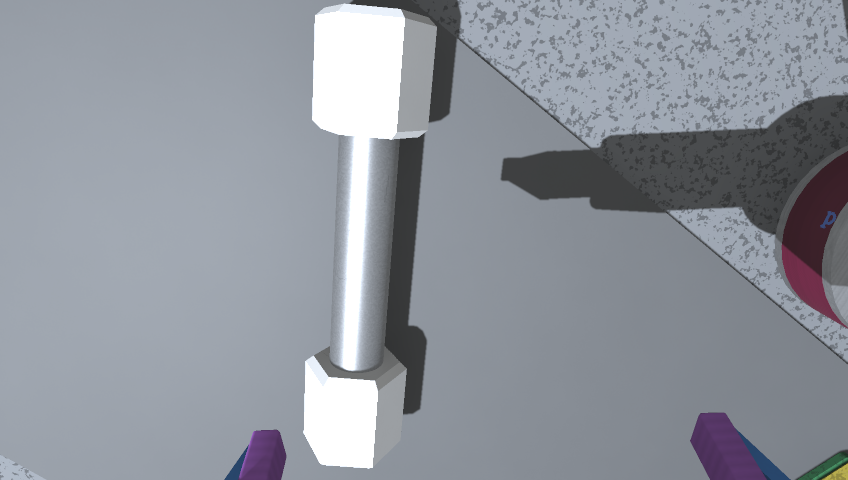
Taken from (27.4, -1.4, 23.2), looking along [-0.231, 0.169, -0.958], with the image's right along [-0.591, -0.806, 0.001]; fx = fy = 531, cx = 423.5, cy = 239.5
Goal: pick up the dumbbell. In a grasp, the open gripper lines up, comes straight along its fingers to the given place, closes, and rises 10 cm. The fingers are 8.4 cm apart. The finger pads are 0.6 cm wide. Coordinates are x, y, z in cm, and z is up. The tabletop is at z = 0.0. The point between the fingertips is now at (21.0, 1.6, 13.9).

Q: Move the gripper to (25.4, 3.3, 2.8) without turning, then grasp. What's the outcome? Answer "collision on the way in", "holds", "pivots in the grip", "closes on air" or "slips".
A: slips

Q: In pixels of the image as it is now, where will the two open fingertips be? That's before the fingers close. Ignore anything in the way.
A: (250, 202) and (463, 193)
